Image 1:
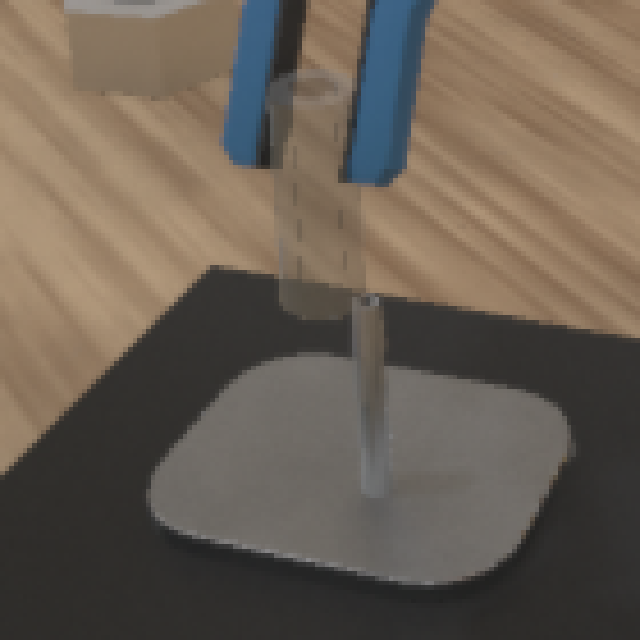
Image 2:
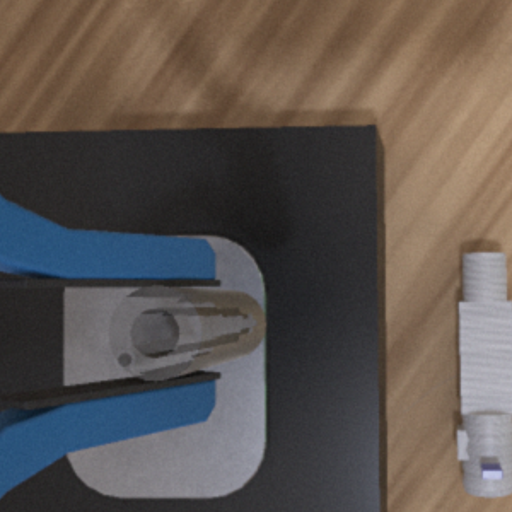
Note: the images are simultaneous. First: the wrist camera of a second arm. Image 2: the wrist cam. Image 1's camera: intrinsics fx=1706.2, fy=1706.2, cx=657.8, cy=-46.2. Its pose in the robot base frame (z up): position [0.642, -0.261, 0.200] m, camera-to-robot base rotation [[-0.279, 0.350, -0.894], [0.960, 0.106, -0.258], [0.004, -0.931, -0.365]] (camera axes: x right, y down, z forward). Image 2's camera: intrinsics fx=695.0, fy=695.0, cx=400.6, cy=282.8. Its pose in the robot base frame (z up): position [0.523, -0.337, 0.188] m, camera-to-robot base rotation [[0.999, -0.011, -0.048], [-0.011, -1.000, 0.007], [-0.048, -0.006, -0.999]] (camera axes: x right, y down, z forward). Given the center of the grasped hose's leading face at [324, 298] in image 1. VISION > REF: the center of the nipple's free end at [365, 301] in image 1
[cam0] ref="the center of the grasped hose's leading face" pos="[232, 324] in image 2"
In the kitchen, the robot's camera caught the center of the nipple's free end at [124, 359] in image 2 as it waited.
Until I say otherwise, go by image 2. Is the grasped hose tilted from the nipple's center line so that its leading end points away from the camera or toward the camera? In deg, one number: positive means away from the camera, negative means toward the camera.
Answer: 0

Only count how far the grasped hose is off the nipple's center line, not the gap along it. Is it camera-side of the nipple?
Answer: Yes.

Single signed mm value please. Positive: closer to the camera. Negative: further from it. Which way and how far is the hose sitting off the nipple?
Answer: 22
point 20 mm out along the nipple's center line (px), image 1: [356, 161]
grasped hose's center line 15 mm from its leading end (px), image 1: [317, 180]
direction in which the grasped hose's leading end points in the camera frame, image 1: [-0.02, 0.93, 0.37]
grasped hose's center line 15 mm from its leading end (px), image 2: [194, 328]
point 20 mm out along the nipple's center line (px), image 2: [55, 375]
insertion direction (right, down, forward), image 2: [0.05, 0.01, 1.00]
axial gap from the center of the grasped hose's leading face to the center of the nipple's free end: 15 mm
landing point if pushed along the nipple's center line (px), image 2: [260, 319]
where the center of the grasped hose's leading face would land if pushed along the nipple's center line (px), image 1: [332, 410]

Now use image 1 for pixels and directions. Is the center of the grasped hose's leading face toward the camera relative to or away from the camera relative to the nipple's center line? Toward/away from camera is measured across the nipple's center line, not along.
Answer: toward

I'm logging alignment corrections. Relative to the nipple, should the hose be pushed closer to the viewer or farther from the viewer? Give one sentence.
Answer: It should be pushed farther from the viewer.
